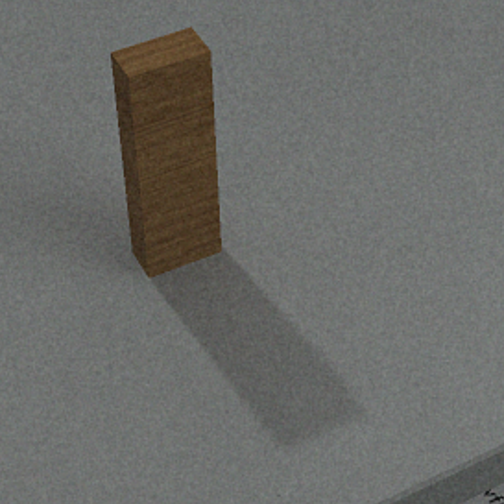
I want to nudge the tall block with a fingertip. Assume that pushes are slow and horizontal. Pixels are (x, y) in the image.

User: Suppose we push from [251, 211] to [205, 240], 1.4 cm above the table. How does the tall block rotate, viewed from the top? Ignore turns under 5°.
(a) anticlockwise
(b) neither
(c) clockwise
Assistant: c
